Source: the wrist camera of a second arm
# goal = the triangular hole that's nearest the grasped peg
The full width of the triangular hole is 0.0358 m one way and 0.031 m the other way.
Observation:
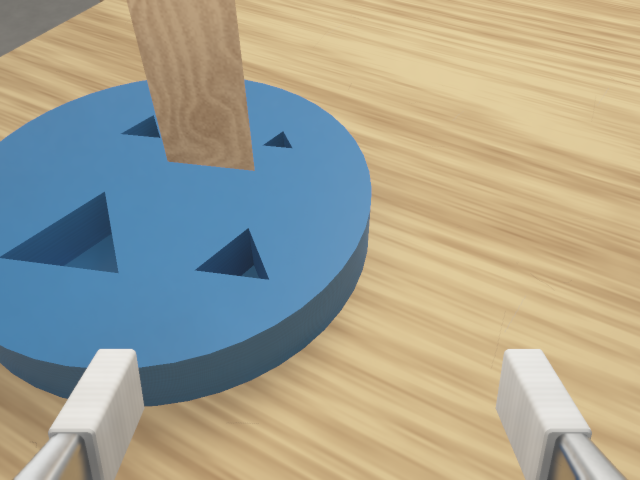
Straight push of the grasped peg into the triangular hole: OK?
Yes. It's lined up and straight, so guide it straight in.
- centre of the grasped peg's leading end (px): (218, 150)
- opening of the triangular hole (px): (237, 258)
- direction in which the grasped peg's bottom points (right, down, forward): [0.01, 0.68, 0.73]
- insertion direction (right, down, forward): [0.01, 0.69, 0.73]
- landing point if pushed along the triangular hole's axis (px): (237, 258)
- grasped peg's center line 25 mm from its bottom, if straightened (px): (208, 94)
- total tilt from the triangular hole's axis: 0 degrees
